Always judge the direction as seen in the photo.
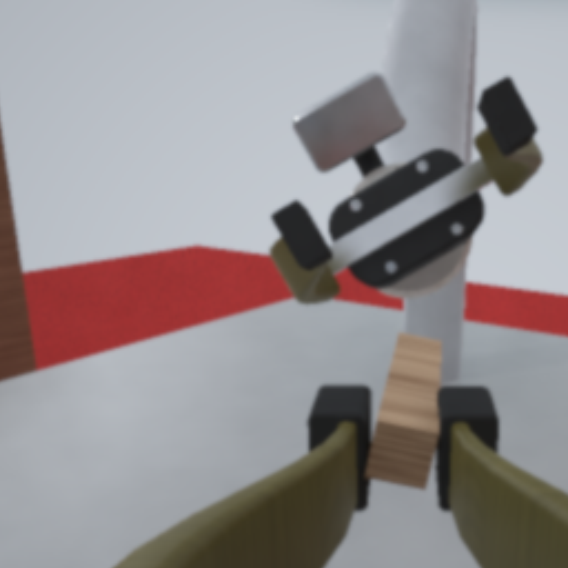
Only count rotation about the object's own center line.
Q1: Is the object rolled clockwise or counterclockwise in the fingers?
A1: clockwise
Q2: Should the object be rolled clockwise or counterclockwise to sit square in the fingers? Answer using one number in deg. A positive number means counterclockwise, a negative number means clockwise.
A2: 11
